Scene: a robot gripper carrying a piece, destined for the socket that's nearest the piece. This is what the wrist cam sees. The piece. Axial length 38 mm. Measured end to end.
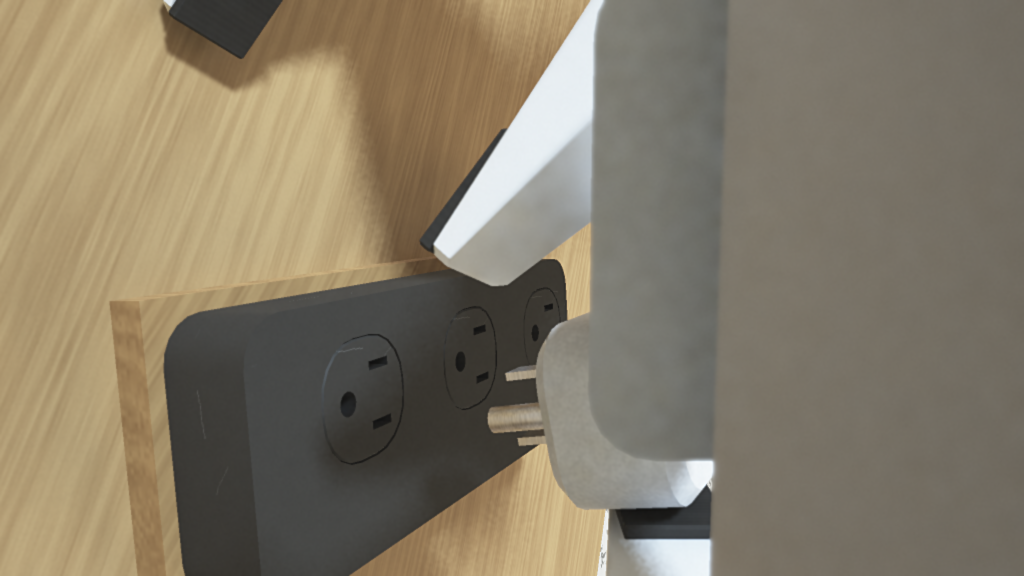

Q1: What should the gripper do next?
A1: Tilt the piece's back end 7.9° toward the bottom of the picture and 2.1° further from the camera, pivoting on its leading end. Move the piece 1.1 mm toward the top of the picture. Then push it straight in.
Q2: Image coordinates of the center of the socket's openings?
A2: (365, 397)
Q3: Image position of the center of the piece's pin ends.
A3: (505, 412)
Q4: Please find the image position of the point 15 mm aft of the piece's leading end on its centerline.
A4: (578, 405)
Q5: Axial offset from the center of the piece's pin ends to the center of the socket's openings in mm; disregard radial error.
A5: 32.5 mm
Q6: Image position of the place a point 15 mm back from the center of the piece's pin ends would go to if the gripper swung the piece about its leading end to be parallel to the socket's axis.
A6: (579, 417)
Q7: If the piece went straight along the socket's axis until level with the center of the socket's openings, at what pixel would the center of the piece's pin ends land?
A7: (365, 403)
